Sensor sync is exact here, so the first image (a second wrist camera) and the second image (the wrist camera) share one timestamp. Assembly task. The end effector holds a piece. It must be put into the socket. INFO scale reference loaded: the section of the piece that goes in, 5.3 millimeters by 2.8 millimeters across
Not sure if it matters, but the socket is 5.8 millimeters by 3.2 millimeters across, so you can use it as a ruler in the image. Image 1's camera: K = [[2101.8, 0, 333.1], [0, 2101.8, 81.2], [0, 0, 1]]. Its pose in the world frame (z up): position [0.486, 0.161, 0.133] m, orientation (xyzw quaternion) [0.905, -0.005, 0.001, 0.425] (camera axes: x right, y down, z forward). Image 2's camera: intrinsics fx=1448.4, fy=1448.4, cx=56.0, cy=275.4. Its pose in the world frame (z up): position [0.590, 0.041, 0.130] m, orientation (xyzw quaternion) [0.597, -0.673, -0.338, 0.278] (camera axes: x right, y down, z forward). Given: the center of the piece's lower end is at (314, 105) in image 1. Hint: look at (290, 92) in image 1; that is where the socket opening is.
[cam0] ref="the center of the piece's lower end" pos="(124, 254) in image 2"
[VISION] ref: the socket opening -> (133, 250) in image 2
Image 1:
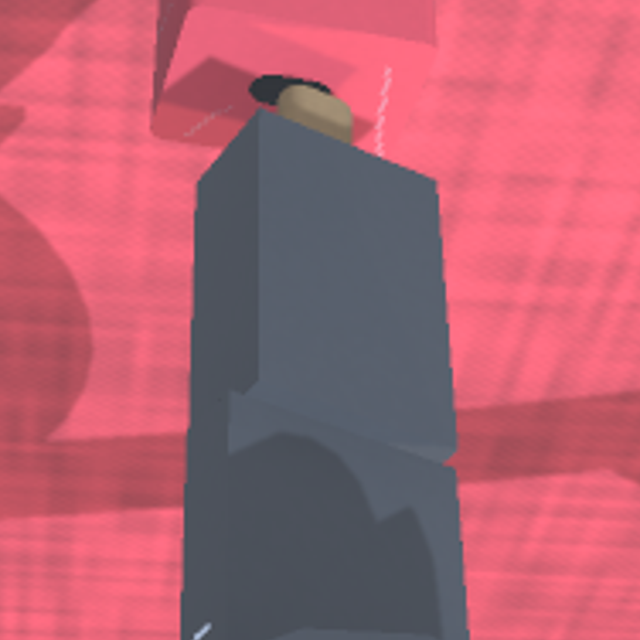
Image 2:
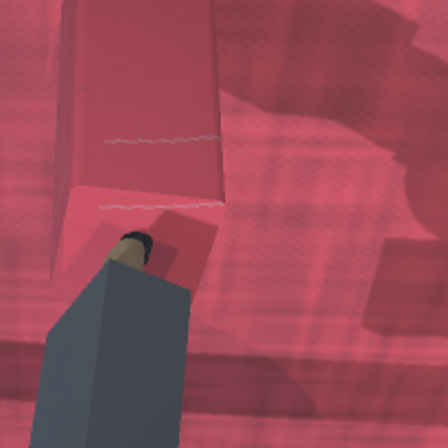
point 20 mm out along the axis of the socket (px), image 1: (288, 342)
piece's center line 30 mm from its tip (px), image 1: (323, 480)
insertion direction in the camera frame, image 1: [-0.01, -0.77, 0.64]
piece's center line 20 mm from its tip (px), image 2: (102, 433)
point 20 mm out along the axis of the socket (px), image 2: (134, 428)
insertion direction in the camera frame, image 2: [0.03, -0.79, 0.62]
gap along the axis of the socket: 1.7 mm
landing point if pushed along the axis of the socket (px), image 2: (124, 240)
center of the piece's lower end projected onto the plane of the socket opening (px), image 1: (314, 85)
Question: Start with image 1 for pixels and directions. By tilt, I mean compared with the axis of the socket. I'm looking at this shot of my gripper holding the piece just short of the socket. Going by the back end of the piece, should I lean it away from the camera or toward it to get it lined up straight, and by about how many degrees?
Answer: Away from the camera, 5°
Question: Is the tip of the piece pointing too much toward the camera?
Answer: No
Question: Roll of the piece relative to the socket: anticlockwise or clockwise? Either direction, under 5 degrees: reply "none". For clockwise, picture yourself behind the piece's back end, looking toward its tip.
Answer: clockwise
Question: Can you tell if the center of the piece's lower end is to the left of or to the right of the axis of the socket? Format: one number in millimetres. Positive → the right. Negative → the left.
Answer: 1.6
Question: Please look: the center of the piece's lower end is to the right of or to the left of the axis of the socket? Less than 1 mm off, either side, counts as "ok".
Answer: right
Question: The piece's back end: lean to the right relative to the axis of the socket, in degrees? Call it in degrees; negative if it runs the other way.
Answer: 1
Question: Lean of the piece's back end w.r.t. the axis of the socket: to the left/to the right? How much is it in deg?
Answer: right, 1 degree
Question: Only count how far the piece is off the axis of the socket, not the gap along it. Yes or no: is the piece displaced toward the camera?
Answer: Yes
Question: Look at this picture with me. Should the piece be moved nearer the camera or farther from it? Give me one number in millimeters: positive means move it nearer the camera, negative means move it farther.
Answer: -0.8 mm
